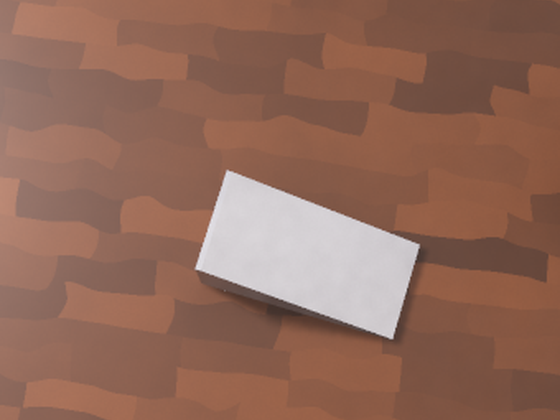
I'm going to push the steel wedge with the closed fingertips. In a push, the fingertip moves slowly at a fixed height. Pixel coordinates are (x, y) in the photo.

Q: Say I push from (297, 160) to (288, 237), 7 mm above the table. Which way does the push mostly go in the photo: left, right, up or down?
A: down

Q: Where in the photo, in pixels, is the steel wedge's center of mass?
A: (285, 252)

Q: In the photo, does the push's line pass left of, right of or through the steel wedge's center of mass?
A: Through it

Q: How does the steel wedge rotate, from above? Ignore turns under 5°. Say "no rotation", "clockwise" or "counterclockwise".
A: no rotation
